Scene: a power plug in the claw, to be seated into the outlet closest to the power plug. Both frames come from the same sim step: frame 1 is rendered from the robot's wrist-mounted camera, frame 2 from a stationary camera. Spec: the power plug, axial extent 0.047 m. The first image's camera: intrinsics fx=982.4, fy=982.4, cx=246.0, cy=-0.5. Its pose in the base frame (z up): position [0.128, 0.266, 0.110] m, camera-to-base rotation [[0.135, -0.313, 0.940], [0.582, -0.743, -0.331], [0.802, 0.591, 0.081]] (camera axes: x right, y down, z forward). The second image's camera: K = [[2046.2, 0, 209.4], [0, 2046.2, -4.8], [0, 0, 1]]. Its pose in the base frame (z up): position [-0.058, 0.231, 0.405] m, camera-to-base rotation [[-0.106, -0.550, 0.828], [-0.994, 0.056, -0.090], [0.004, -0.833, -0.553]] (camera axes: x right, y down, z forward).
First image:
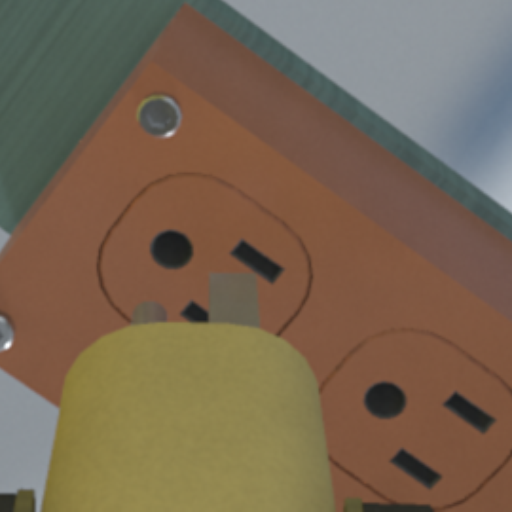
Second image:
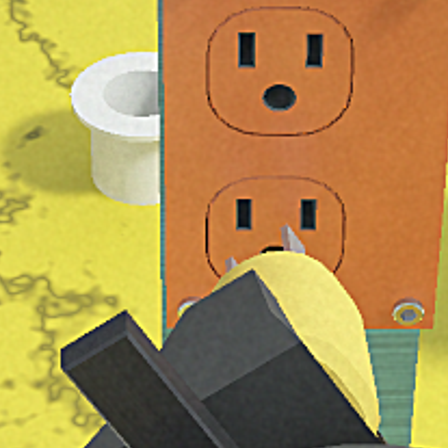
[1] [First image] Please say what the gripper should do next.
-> Tilt the power plug's back end 8 deg to the left and 6 deg nearer to the camera, pivoting on its leading end. Roll it 33 deg clockwise, as seen from its back end. Then slide it straight in.
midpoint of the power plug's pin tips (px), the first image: (192, 313)
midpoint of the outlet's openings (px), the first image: (203, 272)
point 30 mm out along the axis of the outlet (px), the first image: (175, 399)
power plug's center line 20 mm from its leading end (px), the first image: (190, 424)
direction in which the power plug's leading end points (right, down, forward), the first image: [-0.04, -0.35, 0.93]
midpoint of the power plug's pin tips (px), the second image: (278, 271)
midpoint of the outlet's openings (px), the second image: (275, 235)
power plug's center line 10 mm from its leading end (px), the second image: (282, 299)
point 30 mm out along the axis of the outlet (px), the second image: (279, 339)
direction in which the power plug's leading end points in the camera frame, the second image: [-0.04, -0.41, 0.91]
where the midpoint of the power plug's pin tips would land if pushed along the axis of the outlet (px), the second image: (277, 235)
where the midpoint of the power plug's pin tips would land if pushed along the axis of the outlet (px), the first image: (202, 274)
